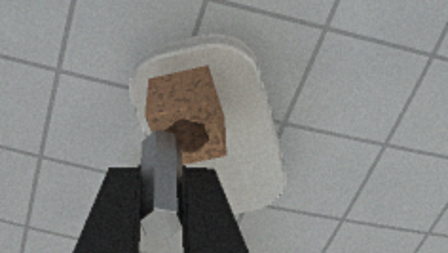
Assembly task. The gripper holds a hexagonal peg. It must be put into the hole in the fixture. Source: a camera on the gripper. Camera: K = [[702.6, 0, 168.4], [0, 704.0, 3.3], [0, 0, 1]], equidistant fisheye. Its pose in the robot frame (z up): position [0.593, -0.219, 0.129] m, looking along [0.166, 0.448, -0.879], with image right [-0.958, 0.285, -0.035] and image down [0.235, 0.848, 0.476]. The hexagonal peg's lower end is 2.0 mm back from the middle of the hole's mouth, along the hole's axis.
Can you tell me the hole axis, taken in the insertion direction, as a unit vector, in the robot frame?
[0.00, 0.00, -1.00]

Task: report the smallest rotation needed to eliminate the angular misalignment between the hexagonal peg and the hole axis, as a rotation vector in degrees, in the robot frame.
[0, 2, 0]

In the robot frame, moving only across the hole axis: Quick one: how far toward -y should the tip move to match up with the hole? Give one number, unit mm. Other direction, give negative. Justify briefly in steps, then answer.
Move to the right ≈ 5.7 mm, along [-0.95, 0.31, 0.00]
Move away from the viewer ≈ -0.7 mm, along [0.31, 0.95, 0.00]
y: 5.7 × 0.31 + -0.7 × 0.95 = 1.1 mm
=> -1.1

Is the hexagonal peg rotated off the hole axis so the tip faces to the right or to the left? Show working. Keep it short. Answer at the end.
Tip at (161, 144)
20 mm back along its center line: (161, 204)
If it were straight, that would be at (157, 204)
The difference has a component of 3.8 px to the right
At about 4.79 px/mm, that's 3.8 / 4.79 = 0.8 mm
Its back end leans asin(0.8 / 20) = 2° that way, so its tip points to the left
=> Left

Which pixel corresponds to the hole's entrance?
(186, 137)

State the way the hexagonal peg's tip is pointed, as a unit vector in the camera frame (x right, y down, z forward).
[0.00, -0.47, 0.88]

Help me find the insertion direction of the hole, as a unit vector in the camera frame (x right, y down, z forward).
[0.04, -0.48, 0.88]

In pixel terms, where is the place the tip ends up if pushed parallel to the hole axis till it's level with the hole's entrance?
(162, 138)

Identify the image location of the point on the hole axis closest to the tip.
(186, 143)
